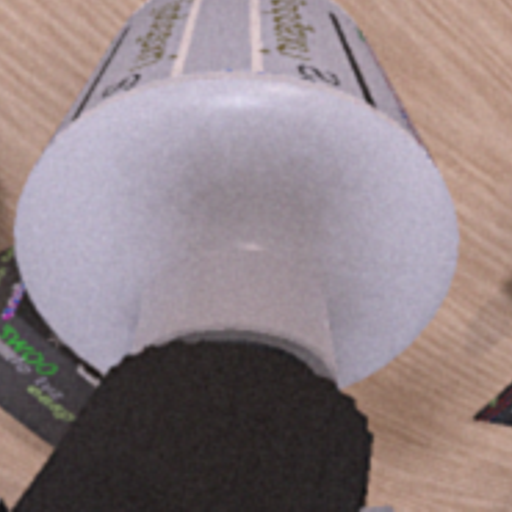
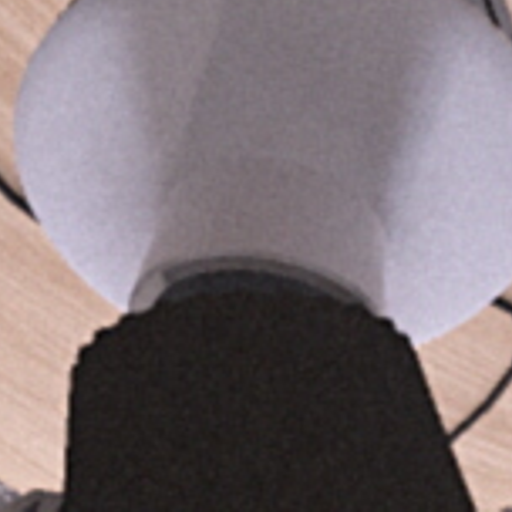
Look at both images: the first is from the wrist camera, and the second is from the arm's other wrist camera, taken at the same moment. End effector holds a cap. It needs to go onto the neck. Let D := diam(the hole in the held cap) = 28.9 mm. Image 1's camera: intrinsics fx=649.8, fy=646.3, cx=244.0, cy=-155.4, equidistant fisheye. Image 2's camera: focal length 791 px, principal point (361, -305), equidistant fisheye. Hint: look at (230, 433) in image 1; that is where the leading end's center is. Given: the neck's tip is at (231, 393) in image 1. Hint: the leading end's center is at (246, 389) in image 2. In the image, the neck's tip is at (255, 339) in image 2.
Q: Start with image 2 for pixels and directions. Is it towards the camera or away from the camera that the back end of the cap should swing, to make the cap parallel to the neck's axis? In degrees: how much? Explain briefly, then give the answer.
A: If it were straight, the cap would be seen about 54° from end-on
It's seen about 57° from end-on
Its back end leans 57 - 54 = 3° away from the camera, so its leading end points towards the camera
Answer: towards, 3°
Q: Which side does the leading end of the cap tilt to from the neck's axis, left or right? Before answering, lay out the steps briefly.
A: Leading end at (246, 389)
10 mm back along its center line: (259, 470)
If it were straight, that would be at (234, 467)
The difference has a component of 25.3 px right
At about 11.5 px/mm, that's 25.3 / 11.5 = 2.2 mm
Its back end leans asin(2.2 / 10) = 13° that way, so its leading end points left
Answer: left
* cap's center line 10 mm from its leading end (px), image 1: (209, 491)
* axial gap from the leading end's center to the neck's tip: 7.3 mm
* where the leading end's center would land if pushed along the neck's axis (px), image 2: (254, 339)
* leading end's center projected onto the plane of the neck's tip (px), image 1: (232, 393)
